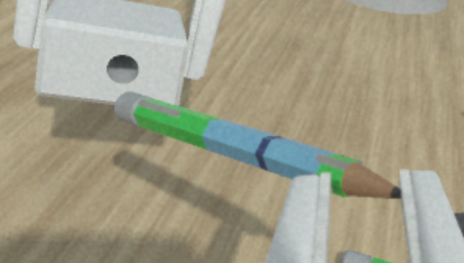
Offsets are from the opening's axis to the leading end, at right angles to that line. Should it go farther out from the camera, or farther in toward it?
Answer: Farther in toward the camera, 0.9 mm.
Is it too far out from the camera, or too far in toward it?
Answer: Too far out from the camera, 0.9 mm.
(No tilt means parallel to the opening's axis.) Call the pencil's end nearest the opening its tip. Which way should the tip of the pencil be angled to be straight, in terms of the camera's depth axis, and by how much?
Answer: Toward the camera, 9°
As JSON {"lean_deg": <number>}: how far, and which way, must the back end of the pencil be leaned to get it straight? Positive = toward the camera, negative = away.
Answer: {"lean_deg": -9}
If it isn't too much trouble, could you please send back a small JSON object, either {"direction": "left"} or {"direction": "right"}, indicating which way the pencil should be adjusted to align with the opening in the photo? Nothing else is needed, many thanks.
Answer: {"direction": "left"}
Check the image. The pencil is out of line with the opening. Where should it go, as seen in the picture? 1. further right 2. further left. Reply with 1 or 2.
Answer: 2
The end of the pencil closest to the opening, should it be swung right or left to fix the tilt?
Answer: It should be swung right.
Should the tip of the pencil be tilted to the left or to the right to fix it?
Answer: The tip should be tilted to the right.
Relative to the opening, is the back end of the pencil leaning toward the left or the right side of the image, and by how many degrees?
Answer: Toward the right side, 32 degrees
